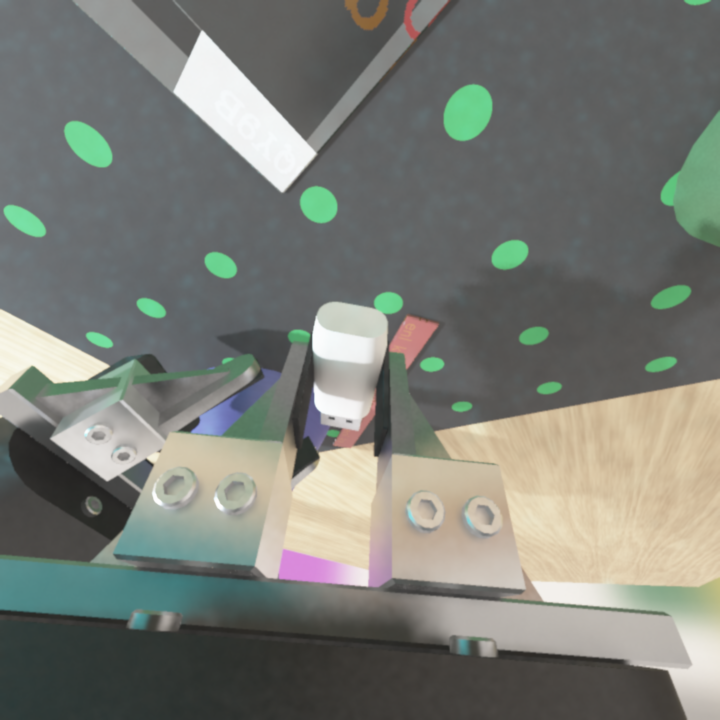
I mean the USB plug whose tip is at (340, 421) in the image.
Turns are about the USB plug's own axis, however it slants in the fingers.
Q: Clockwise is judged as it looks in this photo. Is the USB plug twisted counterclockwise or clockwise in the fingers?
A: Clockwise

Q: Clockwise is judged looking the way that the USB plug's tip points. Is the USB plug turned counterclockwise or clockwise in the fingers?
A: Clockwise
